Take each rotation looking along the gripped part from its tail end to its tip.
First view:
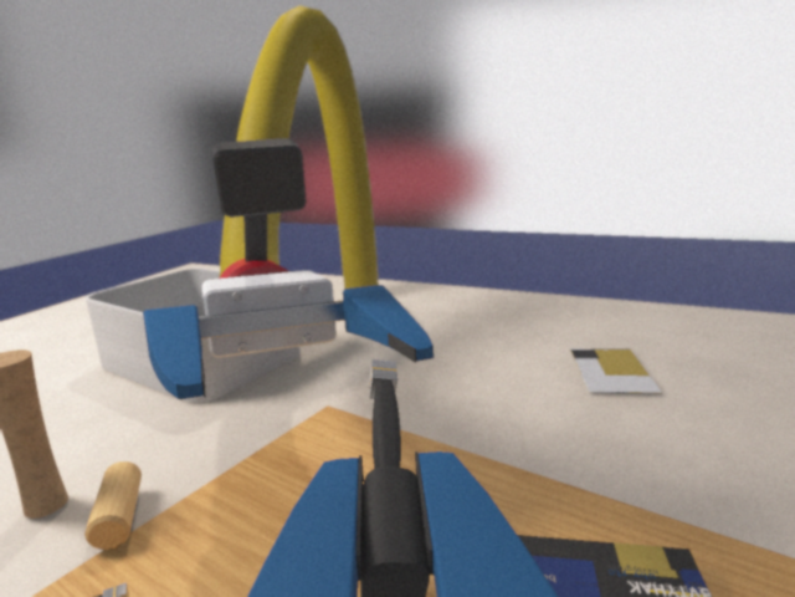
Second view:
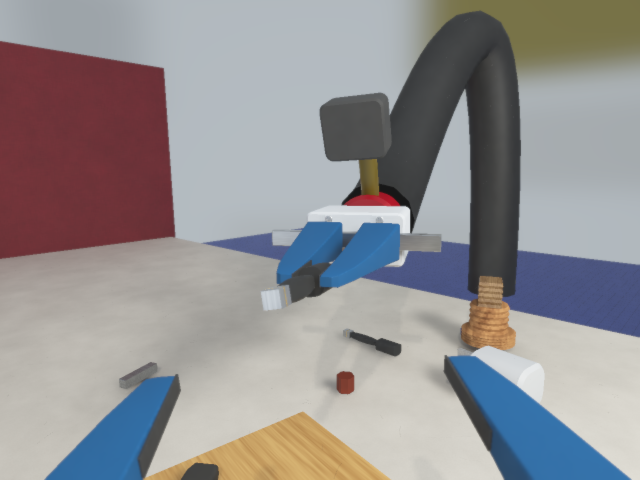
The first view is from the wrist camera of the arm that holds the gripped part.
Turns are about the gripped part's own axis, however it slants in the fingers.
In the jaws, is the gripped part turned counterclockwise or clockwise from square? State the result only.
clockwise
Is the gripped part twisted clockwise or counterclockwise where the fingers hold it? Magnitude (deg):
clockwise, 10.8 deg
